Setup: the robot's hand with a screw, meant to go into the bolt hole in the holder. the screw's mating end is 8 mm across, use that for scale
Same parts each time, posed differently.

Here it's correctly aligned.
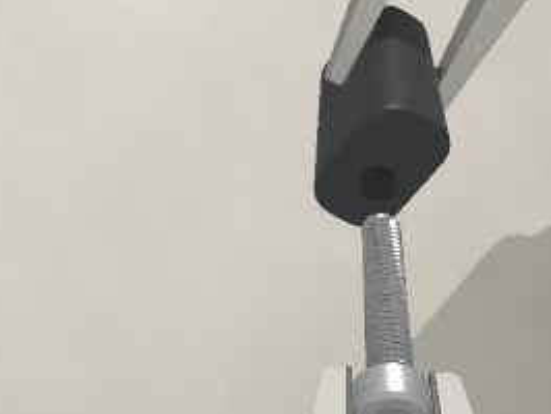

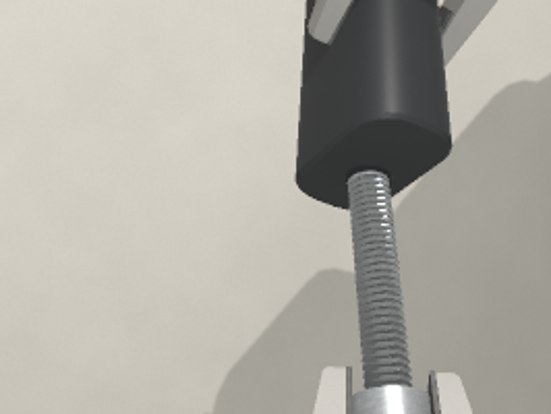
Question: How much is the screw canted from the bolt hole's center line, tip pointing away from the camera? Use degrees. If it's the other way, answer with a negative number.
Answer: -2.5

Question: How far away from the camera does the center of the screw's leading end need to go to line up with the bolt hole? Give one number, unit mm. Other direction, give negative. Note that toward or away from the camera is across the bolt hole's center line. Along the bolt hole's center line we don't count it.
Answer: 2

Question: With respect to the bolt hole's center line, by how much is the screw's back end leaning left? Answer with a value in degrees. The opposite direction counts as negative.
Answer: -4.3

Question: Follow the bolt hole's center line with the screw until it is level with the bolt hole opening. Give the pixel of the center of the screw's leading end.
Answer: [368, 173]

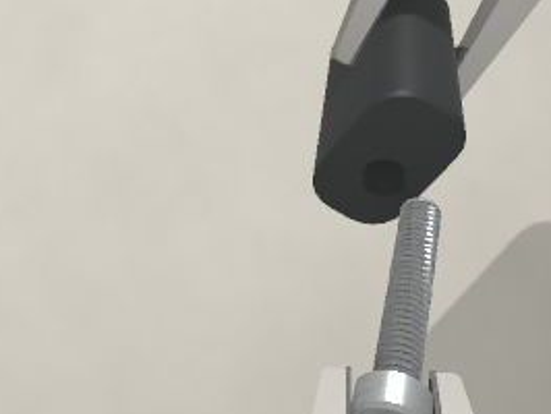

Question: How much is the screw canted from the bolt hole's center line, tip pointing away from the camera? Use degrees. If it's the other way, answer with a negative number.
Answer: -6.0

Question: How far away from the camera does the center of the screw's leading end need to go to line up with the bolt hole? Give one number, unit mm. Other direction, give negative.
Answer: -7

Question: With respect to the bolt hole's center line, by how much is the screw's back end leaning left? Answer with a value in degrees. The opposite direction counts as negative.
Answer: 7.8

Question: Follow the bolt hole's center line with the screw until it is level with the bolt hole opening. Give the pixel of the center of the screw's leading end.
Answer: [420, 205]

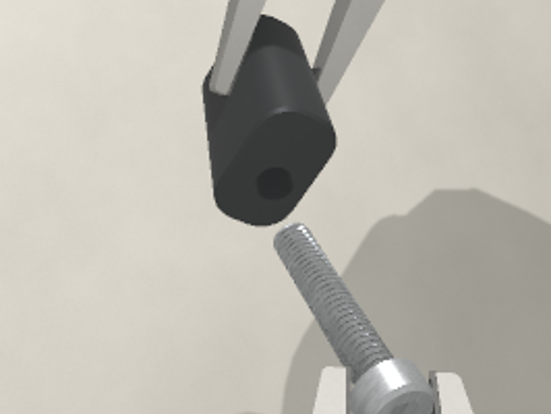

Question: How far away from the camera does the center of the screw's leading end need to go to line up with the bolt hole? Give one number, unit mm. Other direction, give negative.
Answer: 5

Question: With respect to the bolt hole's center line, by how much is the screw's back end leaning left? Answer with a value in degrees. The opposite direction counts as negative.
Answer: -13.1

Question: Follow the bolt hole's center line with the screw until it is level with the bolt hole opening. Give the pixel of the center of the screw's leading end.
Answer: [273, 165]

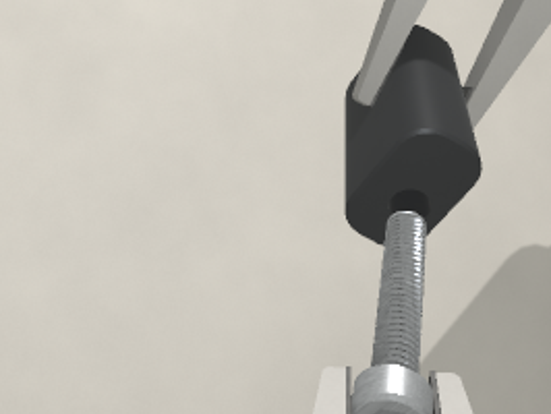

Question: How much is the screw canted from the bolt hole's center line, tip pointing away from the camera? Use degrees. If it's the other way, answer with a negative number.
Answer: -1.0

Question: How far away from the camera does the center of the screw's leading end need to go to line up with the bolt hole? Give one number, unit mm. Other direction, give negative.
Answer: 7

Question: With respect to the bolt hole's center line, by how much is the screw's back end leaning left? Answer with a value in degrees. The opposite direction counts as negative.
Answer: 7.0

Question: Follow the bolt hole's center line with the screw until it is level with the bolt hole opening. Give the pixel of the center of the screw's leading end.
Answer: [402, 180]

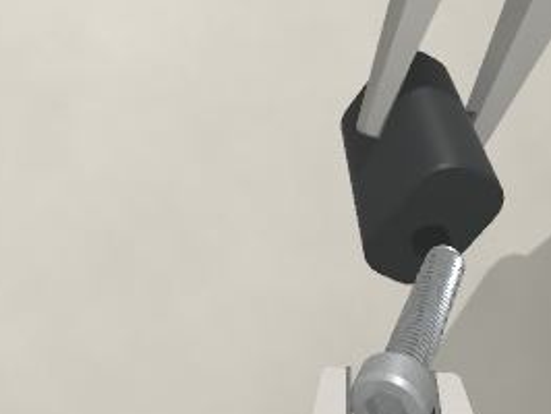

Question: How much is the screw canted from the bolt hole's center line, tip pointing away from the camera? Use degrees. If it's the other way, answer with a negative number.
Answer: 17.7

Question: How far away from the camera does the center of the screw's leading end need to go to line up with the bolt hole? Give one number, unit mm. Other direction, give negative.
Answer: 2

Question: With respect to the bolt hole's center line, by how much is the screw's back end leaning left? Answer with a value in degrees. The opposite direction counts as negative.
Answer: 19.7

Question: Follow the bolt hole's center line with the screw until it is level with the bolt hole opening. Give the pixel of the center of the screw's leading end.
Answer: [436, 232]

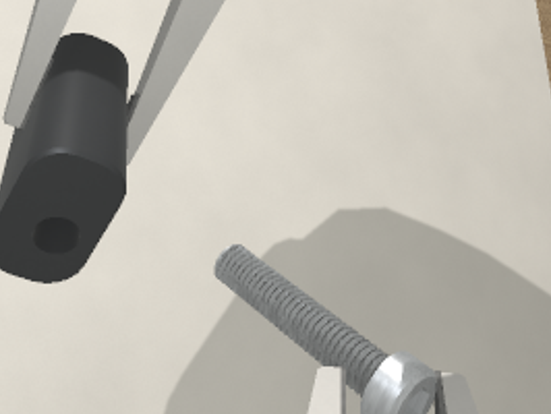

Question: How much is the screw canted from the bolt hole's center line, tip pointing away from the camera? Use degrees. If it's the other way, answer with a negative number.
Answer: 3.4

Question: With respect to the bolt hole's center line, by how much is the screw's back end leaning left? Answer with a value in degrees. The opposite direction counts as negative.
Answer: -33.2

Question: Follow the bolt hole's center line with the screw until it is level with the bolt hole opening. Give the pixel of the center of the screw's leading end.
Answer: [223, 222]

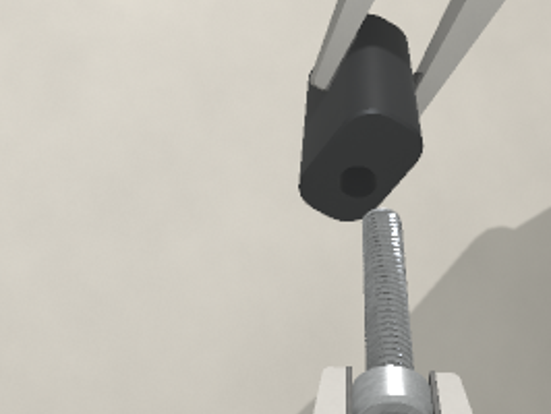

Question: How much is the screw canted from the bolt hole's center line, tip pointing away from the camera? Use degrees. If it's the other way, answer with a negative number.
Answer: -2.1

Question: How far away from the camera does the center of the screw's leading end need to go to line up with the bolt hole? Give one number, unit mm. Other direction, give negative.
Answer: 10

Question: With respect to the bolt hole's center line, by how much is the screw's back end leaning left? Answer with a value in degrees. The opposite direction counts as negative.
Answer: 0.2

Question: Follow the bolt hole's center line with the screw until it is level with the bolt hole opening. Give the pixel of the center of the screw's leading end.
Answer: [377, 145]
